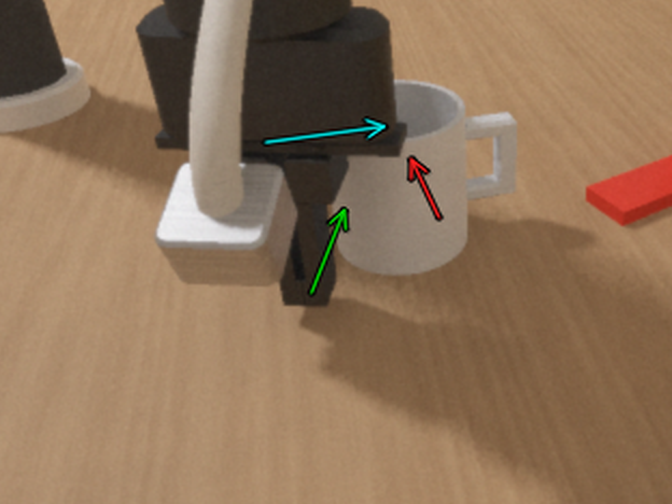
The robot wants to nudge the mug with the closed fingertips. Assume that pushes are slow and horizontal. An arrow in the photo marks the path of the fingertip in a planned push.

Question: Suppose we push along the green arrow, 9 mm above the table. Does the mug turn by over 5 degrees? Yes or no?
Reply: Yes
